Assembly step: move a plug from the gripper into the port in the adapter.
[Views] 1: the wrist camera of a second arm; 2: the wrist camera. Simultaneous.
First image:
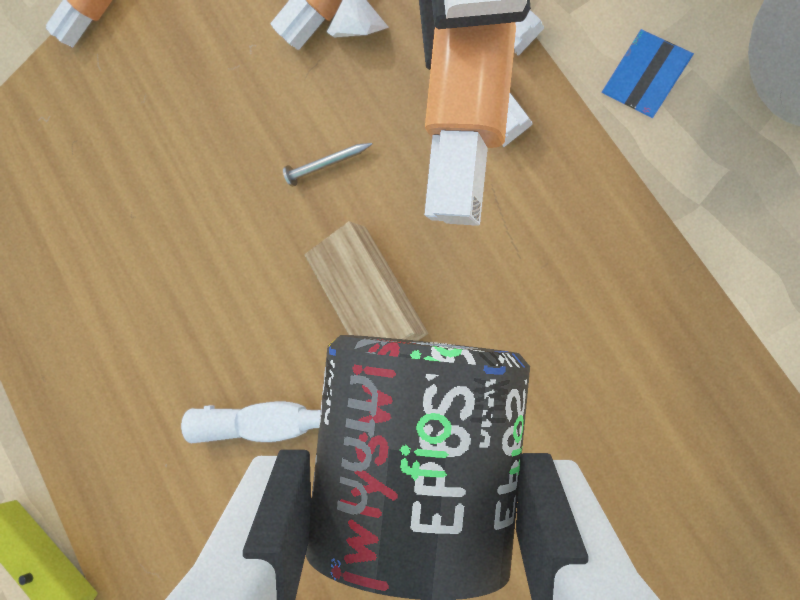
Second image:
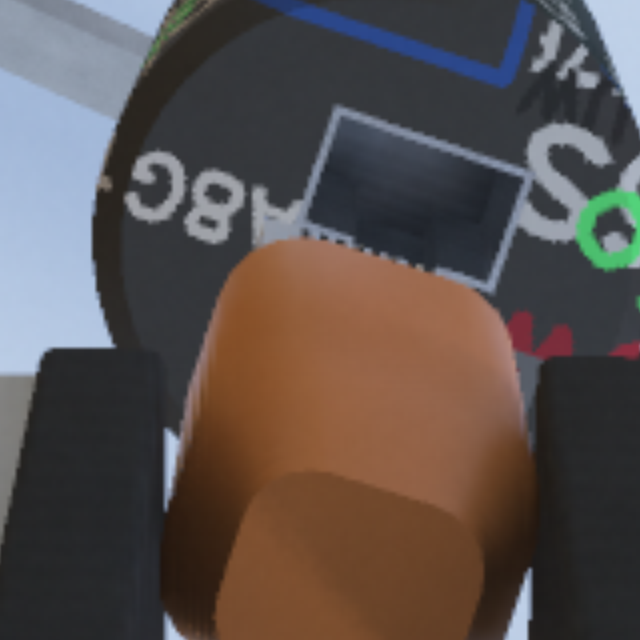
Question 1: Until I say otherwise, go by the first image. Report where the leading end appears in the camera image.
x=456, y=220
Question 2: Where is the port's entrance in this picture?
x=449, y=346
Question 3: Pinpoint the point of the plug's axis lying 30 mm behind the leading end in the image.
x=473, y=56
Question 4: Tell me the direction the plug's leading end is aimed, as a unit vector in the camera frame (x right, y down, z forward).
[-0.10, 0.99, -0.02]
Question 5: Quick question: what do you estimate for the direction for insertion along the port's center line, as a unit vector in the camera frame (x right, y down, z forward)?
[-0.10, 0.99, -0.03]
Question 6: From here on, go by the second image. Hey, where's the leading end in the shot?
x=348, y=303
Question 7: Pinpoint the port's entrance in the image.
x=414, y=199
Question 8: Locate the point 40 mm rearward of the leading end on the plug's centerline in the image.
x=349, y=569
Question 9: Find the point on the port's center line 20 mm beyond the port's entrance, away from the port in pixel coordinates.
x=417, y=284
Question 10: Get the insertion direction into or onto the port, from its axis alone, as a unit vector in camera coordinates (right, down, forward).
[0.04, -0.08, 1.00]
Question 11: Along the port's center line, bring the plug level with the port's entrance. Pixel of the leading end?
x=354, y=205
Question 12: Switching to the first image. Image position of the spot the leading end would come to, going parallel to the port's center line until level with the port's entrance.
x=444, y=345
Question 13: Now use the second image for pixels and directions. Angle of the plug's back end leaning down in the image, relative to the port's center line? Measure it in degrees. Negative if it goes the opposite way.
0.1
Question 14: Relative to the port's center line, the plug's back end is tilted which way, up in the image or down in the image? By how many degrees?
down, 0.1 degrees
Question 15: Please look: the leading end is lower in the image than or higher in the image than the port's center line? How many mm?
lower, 0.4 mm
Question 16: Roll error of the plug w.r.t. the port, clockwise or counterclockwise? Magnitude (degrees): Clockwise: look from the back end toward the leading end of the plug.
counterclockwise, 1.2 degrees
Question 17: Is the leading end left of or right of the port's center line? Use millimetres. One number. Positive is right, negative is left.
-3.7
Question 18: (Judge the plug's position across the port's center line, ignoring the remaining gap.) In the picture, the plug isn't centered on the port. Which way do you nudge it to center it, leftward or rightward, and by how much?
Rightward, 3.7 mm
